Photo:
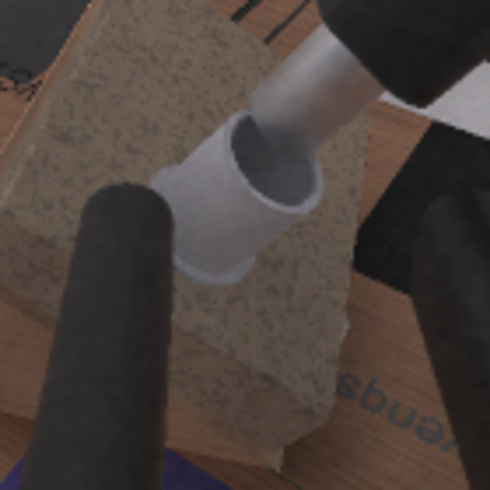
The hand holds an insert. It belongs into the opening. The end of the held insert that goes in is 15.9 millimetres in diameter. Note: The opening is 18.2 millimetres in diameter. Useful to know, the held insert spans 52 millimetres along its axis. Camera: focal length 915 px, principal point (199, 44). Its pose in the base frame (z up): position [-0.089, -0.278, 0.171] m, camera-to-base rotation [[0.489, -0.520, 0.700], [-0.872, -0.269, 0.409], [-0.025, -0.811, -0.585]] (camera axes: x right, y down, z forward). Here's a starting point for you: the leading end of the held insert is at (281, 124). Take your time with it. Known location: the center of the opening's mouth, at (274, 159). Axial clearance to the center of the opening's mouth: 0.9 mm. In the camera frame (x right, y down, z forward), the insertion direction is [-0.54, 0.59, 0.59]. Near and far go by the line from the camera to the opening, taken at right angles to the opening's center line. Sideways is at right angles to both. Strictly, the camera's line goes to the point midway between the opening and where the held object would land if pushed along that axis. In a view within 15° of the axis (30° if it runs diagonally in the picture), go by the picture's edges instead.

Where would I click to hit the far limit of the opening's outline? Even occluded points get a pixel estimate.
(296, 139)
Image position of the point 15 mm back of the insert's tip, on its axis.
(335, 74)
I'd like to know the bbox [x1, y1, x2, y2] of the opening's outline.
[233, 116, 315, 204]
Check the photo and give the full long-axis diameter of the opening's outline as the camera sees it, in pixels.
103 px
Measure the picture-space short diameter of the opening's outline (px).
63 px
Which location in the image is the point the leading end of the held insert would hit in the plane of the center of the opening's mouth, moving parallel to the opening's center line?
(278, 126)
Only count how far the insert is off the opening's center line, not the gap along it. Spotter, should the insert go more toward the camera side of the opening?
Yes
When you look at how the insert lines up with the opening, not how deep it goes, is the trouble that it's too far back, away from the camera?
Yes
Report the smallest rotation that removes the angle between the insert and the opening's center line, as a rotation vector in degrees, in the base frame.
[-1, -5, -3]
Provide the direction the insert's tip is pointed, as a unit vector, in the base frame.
[-0.26, 0.55, -0.79]
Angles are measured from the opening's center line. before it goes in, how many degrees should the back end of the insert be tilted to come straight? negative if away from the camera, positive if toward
+6°
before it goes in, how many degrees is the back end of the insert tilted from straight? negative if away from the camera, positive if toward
-6°
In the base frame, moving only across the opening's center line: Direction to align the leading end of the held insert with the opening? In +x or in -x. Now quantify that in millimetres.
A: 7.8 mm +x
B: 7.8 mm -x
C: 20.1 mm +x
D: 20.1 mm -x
B
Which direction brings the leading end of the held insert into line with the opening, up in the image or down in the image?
down
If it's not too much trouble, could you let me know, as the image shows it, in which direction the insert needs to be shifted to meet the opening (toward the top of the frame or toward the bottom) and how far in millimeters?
Toward the bottom of the frame, 3.9 mm
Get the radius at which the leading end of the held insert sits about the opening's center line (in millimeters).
8.3 mm
